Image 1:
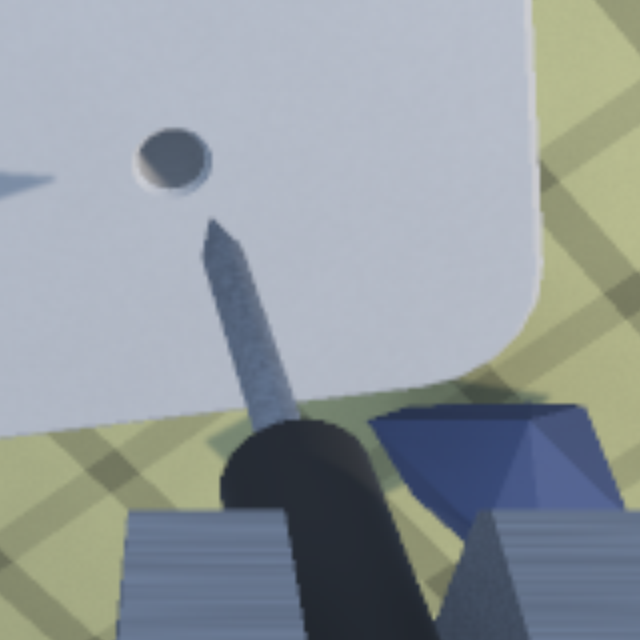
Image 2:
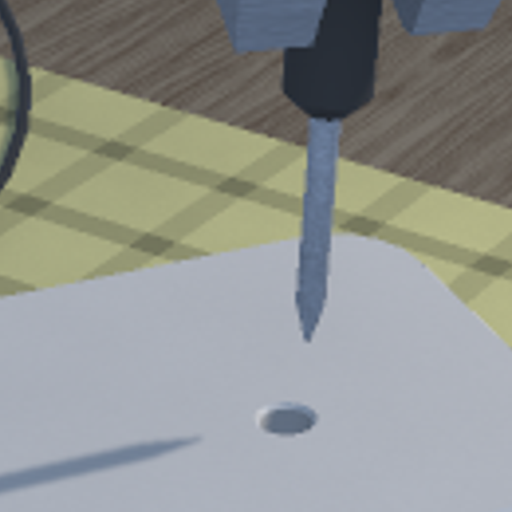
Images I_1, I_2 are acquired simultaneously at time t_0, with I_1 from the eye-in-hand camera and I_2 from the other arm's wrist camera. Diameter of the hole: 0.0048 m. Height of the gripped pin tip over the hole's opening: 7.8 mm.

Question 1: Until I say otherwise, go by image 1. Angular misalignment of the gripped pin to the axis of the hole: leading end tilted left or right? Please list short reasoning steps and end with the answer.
Leading end at (211, 221)
30 mm back along its center line: (318, 550)
If it were straight, that would be at (283, 554)
The difference has a component of 34.8 px right
At about 20.35 px/mm, that's 34.8 / 20.35 = 1.7 mm
Its rear end leans asin(1.7 / 30) = 3° that way, so its leading end points left
Answer: Left
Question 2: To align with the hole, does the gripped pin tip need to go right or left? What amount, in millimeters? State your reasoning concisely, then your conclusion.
Leading end at (211, 221), hole at (171, 163)
Gap along the axis ≈ 7.8 mm
Pushed straight in, it lands at (199, 161)
Its miss has a component of 26.9 px right
Scale that way ≈ 14.11 px/mm
Offset = 26.9 / 14.11 = 1.9 mm
Answer: 1.9 mm left
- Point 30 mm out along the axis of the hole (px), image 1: (224, 450)
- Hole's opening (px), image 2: (286, 418)
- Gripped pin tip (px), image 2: (307, 341)
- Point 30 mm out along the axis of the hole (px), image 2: (291, 126)
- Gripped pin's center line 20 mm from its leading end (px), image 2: (323, 144)
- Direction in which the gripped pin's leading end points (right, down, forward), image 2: [-0.13, 0.88, 0.45]
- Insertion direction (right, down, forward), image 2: [-0.08, 0.87, 0.48]
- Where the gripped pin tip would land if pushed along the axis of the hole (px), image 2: (305, 414)
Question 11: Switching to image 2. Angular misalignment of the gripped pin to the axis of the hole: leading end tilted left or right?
Left
